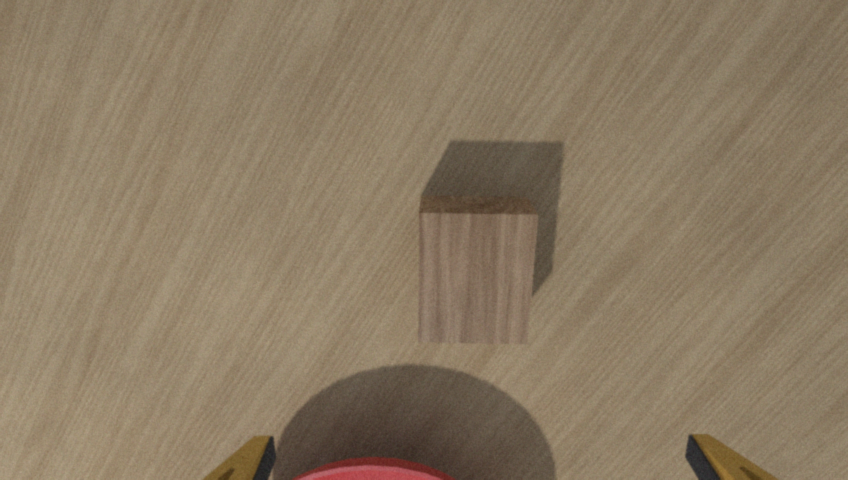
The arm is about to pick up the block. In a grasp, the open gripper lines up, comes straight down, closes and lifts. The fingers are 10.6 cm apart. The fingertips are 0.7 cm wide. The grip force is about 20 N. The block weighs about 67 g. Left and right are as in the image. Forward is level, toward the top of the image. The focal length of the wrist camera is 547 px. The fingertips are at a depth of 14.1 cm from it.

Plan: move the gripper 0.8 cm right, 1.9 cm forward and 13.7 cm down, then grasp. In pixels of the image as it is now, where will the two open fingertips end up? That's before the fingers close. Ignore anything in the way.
(366, 220) and (586, 217)

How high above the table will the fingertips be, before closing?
1.7 cm

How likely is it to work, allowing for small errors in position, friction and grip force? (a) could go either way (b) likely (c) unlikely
b

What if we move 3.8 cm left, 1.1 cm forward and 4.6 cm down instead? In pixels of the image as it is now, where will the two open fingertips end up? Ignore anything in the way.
(198, 324) and (516, 321)

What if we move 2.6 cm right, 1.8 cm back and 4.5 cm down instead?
(390, 401) and (697, 399)

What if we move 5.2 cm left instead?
(77, 443) and (482, 442)
